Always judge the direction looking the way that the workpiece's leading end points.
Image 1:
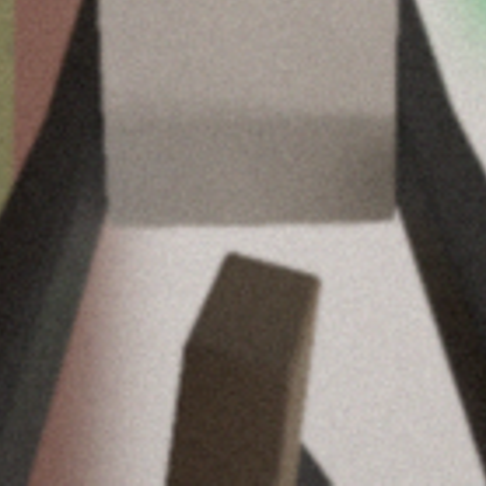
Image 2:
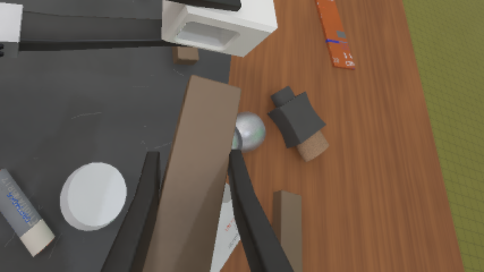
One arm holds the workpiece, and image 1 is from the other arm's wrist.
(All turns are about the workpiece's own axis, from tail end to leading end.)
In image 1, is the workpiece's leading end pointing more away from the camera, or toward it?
Toward
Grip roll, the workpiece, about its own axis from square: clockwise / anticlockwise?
Clockwise
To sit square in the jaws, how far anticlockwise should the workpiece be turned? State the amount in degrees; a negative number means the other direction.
10
